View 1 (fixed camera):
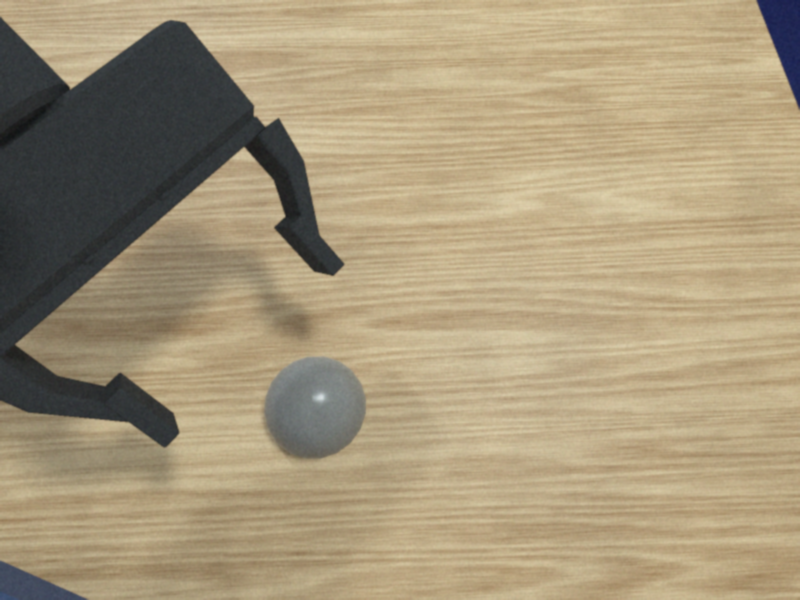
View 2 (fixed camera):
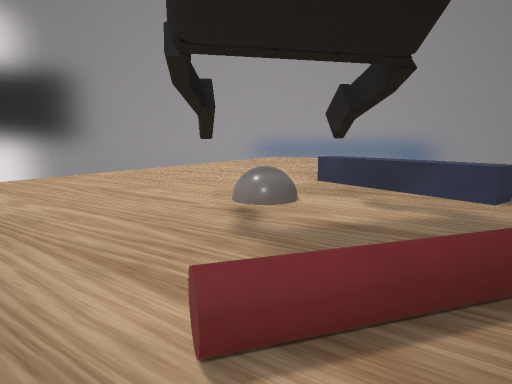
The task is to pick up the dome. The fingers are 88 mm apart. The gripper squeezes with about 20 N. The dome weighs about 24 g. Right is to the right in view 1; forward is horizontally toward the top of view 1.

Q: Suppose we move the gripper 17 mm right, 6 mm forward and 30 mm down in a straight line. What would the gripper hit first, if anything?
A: Nothing
